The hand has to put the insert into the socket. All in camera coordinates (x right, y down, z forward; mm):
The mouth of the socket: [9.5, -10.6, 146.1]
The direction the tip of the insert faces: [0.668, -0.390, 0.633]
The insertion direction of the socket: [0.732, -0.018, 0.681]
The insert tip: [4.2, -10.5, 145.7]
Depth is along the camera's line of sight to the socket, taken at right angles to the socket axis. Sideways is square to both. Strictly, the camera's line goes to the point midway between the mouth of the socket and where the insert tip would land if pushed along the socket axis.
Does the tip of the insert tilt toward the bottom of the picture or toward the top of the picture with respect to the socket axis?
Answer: up
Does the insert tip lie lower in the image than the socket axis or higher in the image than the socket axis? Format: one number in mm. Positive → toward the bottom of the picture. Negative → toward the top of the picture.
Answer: 0.3
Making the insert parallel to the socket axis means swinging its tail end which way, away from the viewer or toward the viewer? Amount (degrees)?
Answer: away, 2.5°
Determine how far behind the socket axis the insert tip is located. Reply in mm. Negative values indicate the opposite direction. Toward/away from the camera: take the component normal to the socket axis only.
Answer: 3.4
